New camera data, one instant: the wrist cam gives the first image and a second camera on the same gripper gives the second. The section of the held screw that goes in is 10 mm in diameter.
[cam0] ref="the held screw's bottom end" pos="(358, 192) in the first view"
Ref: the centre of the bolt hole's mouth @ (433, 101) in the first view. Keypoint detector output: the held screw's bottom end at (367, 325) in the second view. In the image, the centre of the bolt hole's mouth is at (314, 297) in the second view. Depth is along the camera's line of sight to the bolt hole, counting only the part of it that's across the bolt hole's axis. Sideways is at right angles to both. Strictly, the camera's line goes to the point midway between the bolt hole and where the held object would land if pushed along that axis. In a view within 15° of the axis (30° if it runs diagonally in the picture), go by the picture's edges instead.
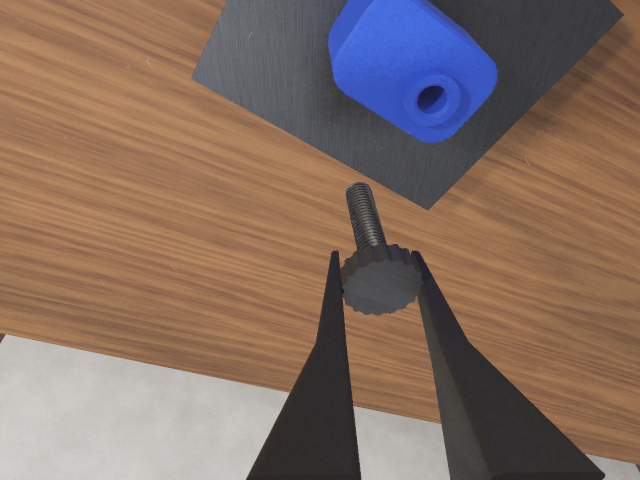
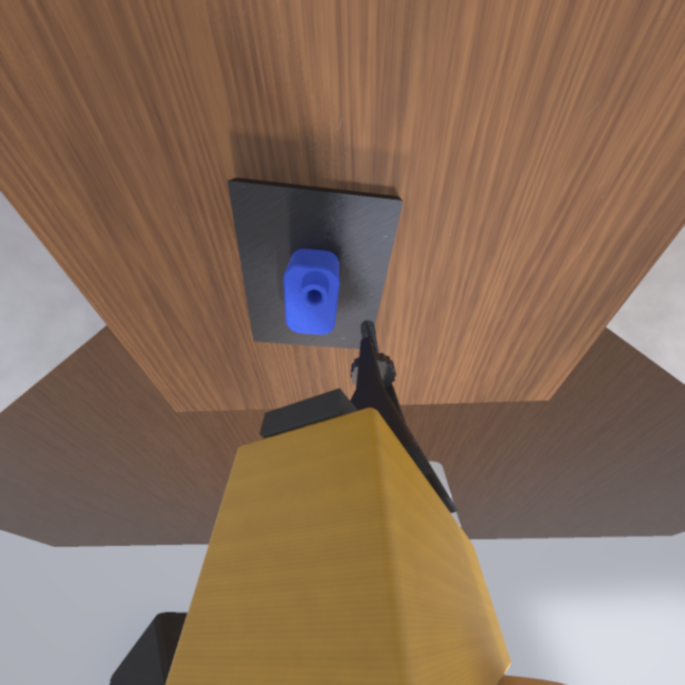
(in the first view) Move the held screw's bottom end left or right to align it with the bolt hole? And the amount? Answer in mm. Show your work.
Tip at (358, 192), bolt hole at (433, 101)
Gap along the axis ≈ 17.7 mm
Pushed straight in, it lands at (353, 166)
Its miss has a component of 95.6 px left
Scale that way ≈ 2.68 px/mm
Offset = 95.6 / 2.68 = 35.7 mm
Answer: right, 35.7 mm
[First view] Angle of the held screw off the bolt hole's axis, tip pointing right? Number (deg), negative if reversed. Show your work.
Tip at (358, 192)
30 mm back along its center line: (371, 246)
If it were straight, that would be at (368, 246)
The difference has a component of 3.5 px right
At about 3.1 px/mm, that's 3.5 / 3.1 = 1.1 mm
Its rear end leans asin(1.1 / 30) = 2° that way, so its tip points left
Answer: -2
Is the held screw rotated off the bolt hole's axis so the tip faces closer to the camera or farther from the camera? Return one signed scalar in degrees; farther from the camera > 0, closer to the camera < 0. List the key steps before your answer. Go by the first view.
Tip at (358, 192)
30 mm back along its center line: (371, 246)
If it were straight, that would be at (368, 246)
The difference has a component of 1.1 px farther from the camera
At about 2.3 px/mm, that's 1.1 / 2.3 = 0.5 mm
Its rear end leans asin(0.5 / 30) = 1° that way, so its tip points closer to the camera
Answer: -1
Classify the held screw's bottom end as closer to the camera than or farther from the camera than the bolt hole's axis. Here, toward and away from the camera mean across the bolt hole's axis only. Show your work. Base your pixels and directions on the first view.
The first view: tip at (358, 192), bolt hole at (433, 101)
The second view: tip at (367, 325), bolt hole at (314, 297)
Let g be the gap along the axis, d the offset away from the first view's camera, and s the offset to the right in the first view
s ≈ -35.7 mm
In the first view it looks 14.7 mm out along the axis: 0.48 g + 0.86 d + 0.18 s = 14.7
In the second view it looks 12.4 mm out along the axis: 0.5 g - 0.76 d - 0.41 s = 12.4
Solving: g = 17.8 mm, d = 14.6 mm
Answer: farther
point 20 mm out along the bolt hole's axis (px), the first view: (446, 127)
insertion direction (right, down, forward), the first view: [-0.04, -0.65, 0.76]
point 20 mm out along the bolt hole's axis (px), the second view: (311, 312)
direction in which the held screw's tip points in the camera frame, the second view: [0.01, -0.61, 0.79]
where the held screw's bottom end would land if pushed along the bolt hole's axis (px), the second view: (365, 311)
